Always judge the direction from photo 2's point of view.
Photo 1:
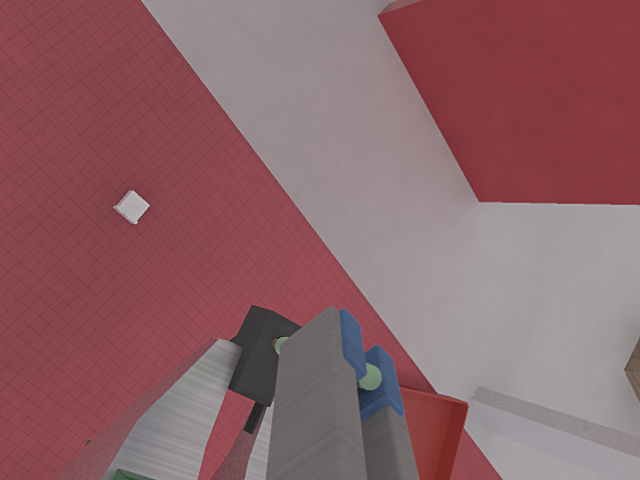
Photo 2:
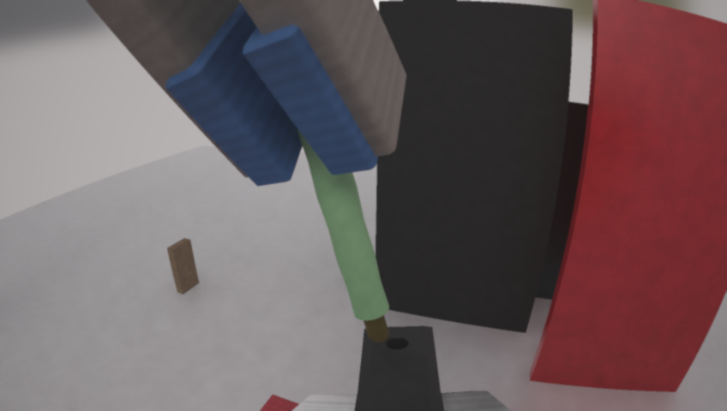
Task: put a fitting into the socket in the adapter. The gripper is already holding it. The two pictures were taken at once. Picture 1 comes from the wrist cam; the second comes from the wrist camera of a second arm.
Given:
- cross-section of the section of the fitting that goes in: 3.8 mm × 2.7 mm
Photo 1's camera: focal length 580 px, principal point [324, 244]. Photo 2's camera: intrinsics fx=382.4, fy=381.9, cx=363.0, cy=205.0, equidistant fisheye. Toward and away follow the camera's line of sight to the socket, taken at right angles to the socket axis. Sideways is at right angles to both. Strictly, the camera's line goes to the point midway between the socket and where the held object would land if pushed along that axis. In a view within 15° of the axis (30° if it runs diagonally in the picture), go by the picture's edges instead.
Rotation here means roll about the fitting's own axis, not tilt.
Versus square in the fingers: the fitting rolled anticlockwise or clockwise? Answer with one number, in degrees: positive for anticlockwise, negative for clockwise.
17

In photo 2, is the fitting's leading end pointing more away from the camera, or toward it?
Away

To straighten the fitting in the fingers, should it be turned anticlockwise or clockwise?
Clockwise

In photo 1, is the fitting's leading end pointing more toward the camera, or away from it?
Away
